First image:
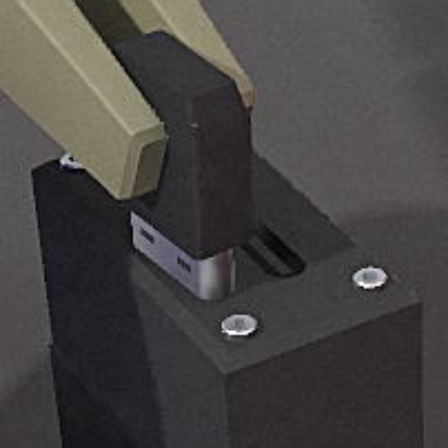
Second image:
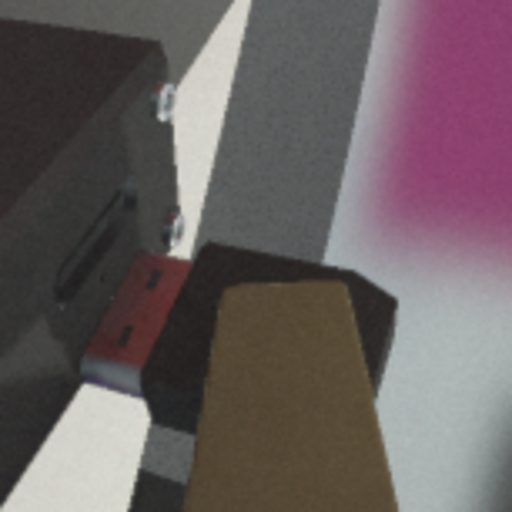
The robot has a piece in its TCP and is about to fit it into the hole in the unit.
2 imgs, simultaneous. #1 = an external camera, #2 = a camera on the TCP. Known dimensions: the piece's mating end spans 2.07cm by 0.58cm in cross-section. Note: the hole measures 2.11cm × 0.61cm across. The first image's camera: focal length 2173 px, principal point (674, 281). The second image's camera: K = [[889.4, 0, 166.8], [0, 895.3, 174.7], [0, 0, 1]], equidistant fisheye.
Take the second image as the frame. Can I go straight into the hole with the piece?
No. Tilt the piece's back end 2 degrees down in the image, pivoting on its leading end. Twist it 7 degrees clockwise, as seen from its back end. Shift the piece 8 mm up in the image and 10 mm closer to the camera. Then push it straight in.
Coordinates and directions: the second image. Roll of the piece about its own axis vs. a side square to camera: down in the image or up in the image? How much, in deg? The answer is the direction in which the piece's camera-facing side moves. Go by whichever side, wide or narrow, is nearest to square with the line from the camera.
up, 33 degrees
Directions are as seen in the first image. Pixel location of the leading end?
(183, 266)
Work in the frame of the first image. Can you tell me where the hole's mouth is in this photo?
(259, 242)
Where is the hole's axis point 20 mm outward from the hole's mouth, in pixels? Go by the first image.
(252, 128)
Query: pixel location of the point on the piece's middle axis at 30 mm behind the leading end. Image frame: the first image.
(175, 91)
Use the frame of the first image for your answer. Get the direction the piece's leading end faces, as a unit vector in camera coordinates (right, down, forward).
[-0.10, 0.81, 0.58]
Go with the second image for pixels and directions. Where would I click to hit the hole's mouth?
(98, 239)
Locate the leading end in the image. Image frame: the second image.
(114, 314)
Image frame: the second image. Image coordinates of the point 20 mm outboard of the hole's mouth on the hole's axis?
(257, 280)
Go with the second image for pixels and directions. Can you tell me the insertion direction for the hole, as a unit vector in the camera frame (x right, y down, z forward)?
[-0.91, -0.20, 0.37]
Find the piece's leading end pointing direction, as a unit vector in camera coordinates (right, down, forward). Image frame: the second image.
[-0.92, -0.16, 0.36]
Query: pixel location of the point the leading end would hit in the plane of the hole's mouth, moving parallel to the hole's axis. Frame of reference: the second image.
(111, 313)
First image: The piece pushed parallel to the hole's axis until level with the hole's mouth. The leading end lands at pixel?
(183, 268)
